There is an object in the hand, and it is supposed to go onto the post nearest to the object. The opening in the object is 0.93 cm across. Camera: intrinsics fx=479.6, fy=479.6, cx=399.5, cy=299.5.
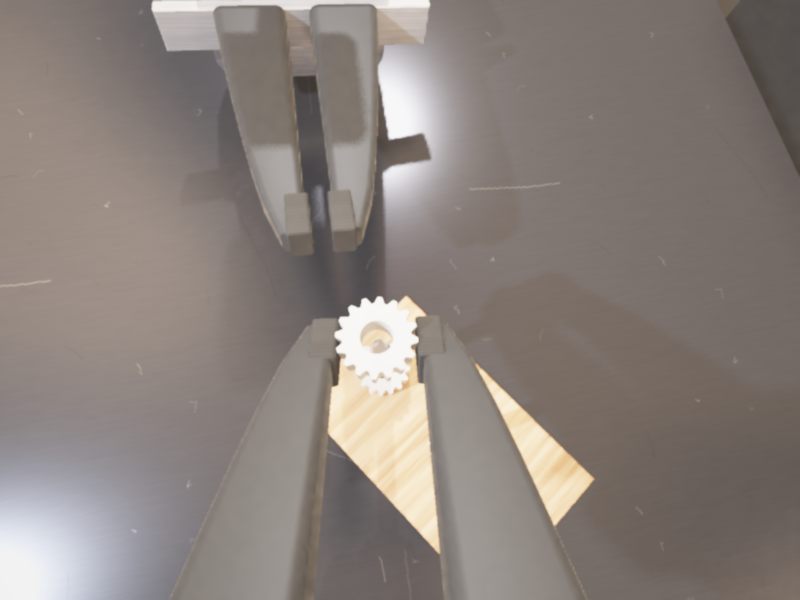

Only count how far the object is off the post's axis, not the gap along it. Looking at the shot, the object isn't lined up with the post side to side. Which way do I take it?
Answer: Right
